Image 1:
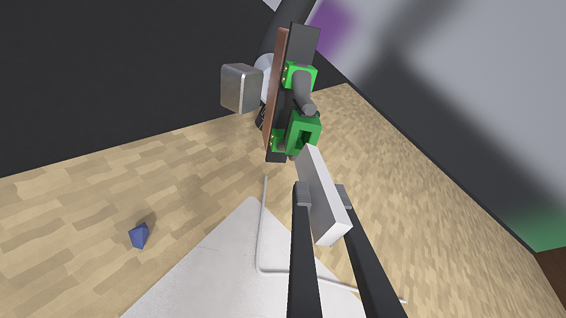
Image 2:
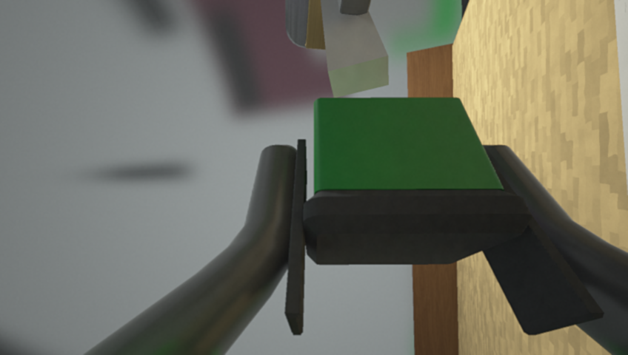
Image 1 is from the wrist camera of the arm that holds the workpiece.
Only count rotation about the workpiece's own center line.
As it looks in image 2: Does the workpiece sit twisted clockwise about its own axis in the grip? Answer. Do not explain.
No
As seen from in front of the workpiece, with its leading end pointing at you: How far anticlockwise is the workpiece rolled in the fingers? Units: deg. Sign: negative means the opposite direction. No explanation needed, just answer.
+21
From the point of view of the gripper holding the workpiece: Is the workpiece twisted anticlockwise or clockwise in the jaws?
Clockwise
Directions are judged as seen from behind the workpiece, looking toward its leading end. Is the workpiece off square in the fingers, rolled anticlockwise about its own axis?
No
